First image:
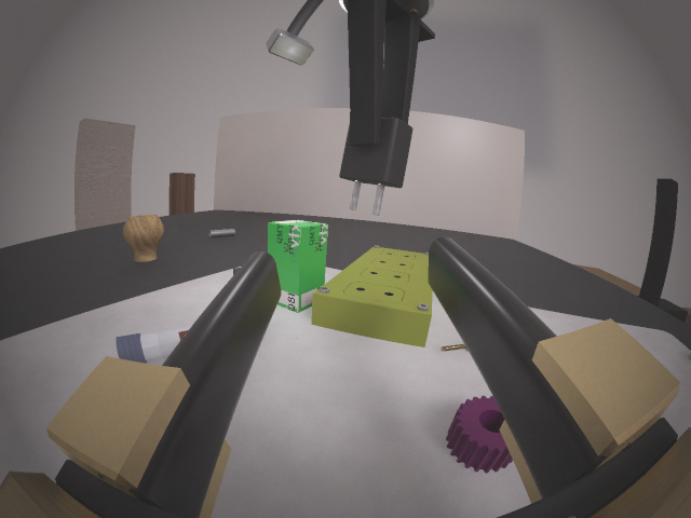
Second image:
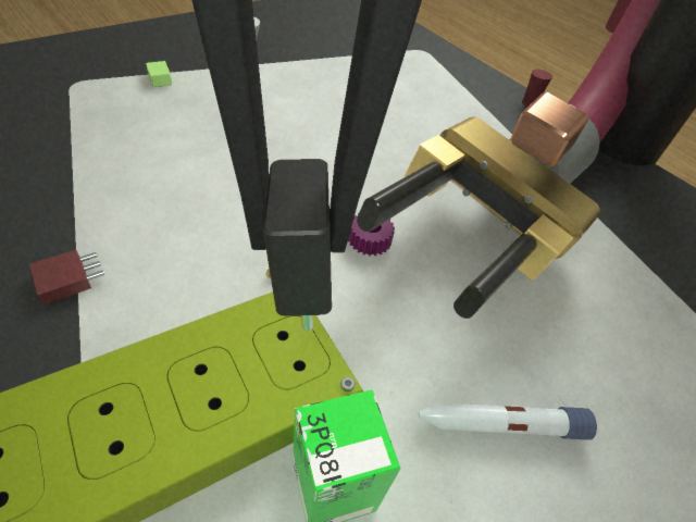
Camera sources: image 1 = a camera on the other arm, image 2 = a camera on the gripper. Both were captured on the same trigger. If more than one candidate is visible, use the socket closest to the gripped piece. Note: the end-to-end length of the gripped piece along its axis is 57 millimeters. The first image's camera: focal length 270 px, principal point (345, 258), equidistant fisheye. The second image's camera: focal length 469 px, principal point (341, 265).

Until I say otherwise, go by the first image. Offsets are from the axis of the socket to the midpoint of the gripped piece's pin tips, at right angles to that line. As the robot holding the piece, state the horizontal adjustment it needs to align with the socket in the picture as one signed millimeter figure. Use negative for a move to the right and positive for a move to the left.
-11.7 mm
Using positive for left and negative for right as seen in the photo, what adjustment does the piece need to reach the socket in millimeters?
-11.7 mm
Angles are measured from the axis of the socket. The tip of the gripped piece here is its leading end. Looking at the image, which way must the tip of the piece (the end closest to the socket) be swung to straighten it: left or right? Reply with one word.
right
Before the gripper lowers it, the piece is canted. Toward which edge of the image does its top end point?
Right
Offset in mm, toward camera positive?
-1.2 mm
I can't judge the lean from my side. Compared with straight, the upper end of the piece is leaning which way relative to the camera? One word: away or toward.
away
